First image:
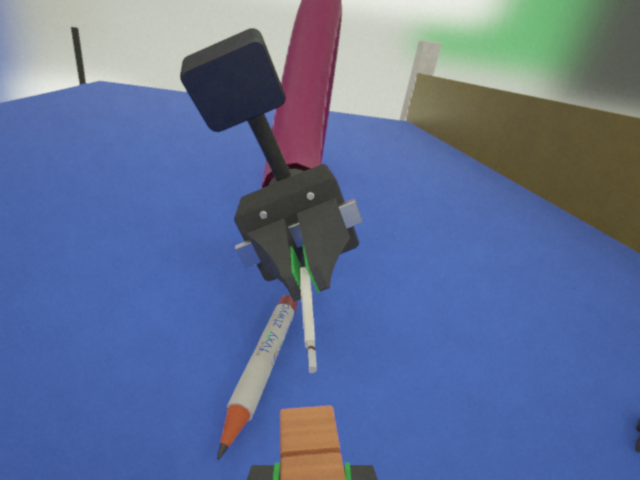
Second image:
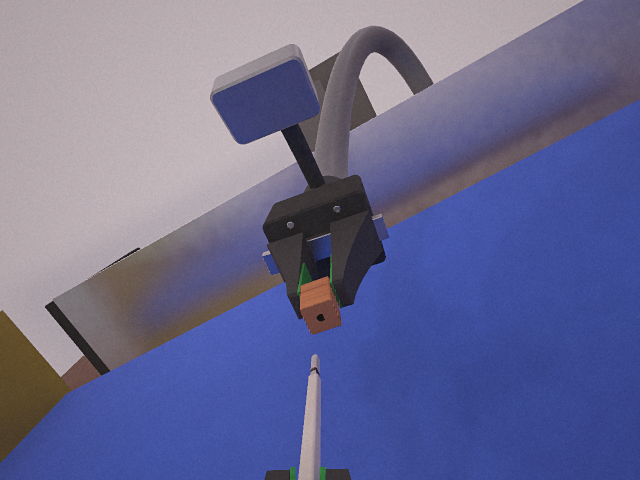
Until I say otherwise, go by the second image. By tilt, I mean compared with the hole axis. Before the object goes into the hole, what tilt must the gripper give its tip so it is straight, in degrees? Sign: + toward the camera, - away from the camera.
+5°
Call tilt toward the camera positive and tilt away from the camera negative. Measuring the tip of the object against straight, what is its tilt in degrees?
-5°
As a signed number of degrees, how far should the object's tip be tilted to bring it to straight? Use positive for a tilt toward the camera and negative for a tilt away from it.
+5°
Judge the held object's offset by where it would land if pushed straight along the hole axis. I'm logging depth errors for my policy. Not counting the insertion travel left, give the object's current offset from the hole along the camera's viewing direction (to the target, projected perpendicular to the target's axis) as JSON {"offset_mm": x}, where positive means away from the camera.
{"offset_mm": 2.3}
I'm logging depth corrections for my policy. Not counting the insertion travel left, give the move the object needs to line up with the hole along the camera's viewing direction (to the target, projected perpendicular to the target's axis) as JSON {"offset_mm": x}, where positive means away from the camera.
{"offset_mm": -2.3}
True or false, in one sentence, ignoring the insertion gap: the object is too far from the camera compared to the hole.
True, it is too far from the camera.
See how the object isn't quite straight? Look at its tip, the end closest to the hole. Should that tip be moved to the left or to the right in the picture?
Left
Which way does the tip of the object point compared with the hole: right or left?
Right
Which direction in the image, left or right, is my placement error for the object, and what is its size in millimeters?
Left, 3.3 mm
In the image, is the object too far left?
Yes
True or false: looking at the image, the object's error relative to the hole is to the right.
False
